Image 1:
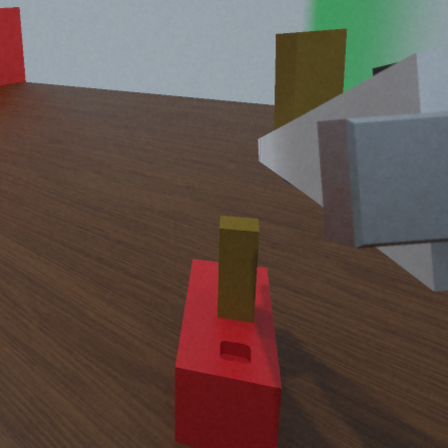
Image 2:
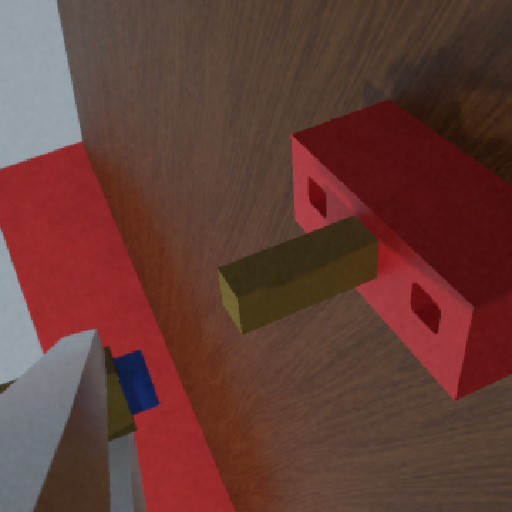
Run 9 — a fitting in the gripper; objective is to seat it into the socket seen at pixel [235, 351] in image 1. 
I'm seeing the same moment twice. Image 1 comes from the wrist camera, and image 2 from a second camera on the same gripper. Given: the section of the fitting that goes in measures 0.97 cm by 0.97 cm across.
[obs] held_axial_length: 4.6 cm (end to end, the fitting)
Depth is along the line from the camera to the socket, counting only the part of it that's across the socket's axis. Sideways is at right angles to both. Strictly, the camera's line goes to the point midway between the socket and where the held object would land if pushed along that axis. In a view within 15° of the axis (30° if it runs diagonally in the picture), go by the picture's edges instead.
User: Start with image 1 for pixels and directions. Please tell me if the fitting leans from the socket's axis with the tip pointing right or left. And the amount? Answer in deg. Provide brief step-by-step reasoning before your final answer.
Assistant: Tip at [304, 182]
30 mm back along its center line: [307, 86]
If it were straight, that would be at [311, 87]
The difference has a component of 3.9 px left
At about 3.84 px/mm, that's 3.9 / 3.84 = 1.0 mm
Its tail end leans asin(1.0 / 30) = 2° that way, so its tip points right
Answer: Right, 2°

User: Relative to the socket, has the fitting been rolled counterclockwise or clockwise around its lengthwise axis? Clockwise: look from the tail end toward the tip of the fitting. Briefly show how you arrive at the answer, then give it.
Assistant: Across its tip, its midline runs from [289, 183] to [318, 181]
Matched to the socket, that would run from [287, 181] to [320, 182]
So it's rolled about 22° counterclockwise
Answer: Counterclockwise
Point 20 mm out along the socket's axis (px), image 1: [237, 304]
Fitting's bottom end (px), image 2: [150, 376]
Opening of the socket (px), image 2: [425, 308]
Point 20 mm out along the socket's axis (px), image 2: [352, 339]
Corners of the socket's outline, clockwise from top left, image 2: [412, 278], [442, 308], [437, 337], [409, 308]
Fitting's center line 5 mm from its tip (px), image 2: [127, 385]
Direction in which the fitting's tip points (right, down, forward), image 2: [0.94, -0.33, 0.11]
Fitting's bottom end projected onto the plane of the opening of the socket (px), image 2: [434, 257]
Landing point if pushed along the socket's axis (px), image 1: [288, 363]
